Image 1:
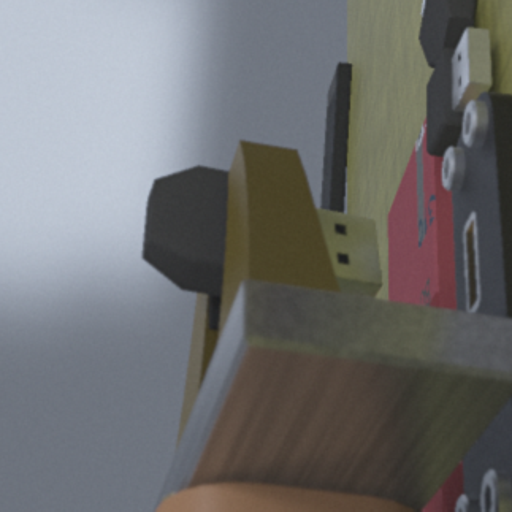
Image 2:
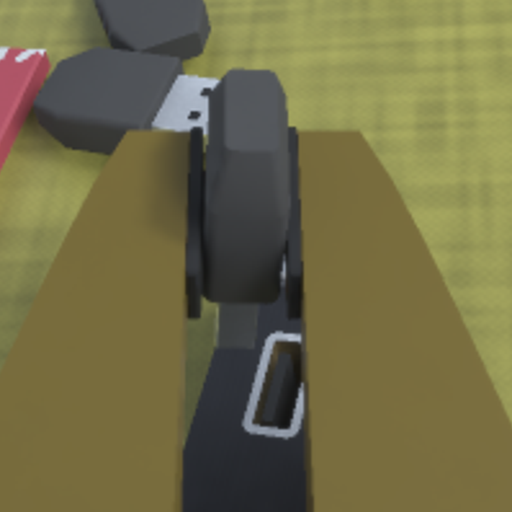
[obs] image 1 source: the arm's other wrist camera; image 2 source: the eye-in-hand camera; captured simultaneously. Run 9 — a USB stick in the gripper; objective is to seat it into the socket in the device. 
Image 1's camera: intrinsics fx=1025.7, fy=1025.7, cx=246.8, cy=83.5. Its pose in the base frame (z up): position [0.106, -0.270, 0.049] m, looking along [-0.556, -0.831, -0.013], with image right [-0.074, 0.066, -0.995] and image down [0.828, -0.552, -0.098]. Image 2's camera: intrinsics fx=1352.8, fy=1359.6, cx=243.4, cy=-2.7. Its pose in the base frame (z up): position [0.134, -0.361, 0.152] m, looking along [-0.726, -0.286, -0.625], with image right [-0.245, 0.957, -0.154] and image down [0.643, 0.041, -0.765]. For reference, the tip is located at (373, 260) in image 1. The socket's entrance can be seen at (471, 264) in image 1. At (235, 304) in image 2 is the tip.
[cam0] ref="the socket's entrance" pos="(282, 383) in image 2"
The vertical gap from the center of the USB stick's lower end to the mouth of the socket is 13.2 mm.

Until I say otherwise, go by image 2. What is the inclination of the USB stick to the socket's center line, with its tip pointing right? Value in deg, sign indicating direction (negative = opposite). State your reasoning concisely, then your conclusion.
Tip at (235, 304)
30 mm back along its center line: (249, 130)
If it were straight, that would be at (188, 120)
The difference has a component of 56.8 px right
At about 9.85 px/mm, that's 56.8 / 9.85 = 5.8 mm
Its back end leans asin(5.8 / 30) = 11° that way, so its tip points left
Answer: -11
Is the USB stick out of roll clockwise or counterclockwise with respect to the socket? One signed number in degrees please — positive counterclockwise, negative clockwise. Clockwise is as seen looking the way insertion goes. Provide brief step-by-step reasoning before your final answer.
Across its tip, its midline runs from (215, 303) to (254, 304)
Matched to the socket, that would run from (216, 299) to (253, 308)
So it's rolled about 14° counterclockwise
Answer: 14
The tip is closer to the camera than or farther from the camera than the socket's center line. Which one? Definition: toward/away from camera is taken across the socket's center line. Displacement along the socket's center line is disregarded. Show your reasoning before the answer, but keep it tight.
Image 2: tip at (235, 304), socket at (282, 383)
Image 1: tip at (373, 260), socket at (471, 264)
Let g be the gap along the axis, d the offset away from image 2's camera, and s the offset to the right in image 2
s ≈ -3.2 mm
In image 2 it looks 9.8 mm out along the axis: 0.58 g + 0.81 d + 0.01 s = 9.8
In image 1 it looks 13.8 mm out along the axis: 0.97 g + 0.18 d - 0.15 s = 13.8
Solving: g = 13.2 mm, d = 2.7 mm
Answer: Farther
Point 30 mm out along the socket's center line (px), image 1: (259, 244)
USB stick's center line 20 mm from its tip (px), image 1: (240, 235)
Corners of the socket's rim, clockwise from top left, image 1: (473, 218), (478, 299), (469, 312), (465, 232)
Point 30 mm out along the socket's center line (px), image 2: (243, 217)
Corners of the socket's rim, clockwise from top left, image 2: (274, 339), (311, 343), (289, 430), (251, 425)
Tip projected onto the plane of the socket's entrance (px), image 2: (252, 371)
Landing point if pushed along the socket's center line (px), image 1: (464, 269)
